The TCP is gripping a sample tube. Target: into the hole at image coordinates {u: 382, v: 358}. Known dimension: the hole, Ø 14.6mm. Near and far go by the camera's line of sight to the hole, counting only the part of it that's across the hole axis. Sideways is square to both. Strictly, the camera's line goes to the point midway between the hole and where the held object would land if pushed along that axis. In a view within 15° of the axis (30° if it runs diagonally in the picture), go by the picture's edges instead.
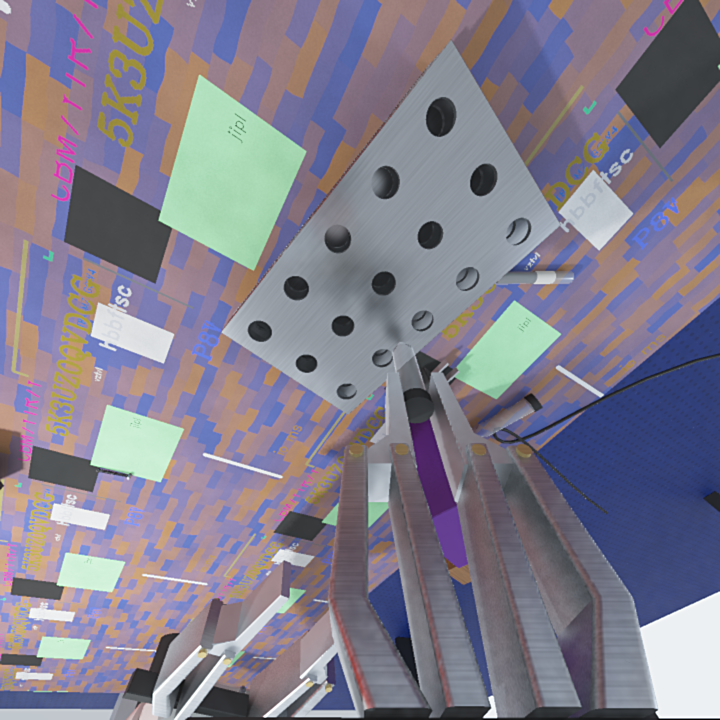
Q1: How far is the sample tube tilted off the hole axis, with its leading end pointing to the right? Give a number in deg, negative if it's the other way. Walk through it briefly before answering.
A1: Leading end at x=400, y=344
50 mm back along its center line: x=412, y=390
If it were straight, that would be at x=422, y=389
The difference has a component of 9.8 px to the left
At about 1.99 px/mm, that's 9.8 / 1.99 = 4.9 mm
Its rear end leans asin(4.9 / 50) = 6° that way, so its leading end points to the right
Answer: 6

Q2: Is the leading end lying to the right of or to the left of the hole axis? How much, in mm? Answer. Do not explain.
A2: right, 14.7 mm

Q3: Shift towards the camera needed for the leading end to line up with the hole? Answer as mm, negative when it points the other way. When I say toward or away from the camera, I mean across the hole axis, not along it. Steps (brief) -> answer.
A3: Leading end at x=400, y=344, hole at x=382, y=358
Gap along the axis ≈ 2.9 mm
Pushed straight in, it lands at x=399, y=342
Its miss has a component of 8.7 px nearer to the camera
Scale that way ≈ 1.28 px/mm
Offset = 8.7 / 1.28 = 6.8 mm
Answer: -6.8
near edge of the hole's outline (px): x=378, y=349
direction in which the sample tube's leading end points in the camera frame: [0.00, -0.52, 0.85]
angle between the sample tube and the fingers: 0°
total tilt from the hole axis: 6°
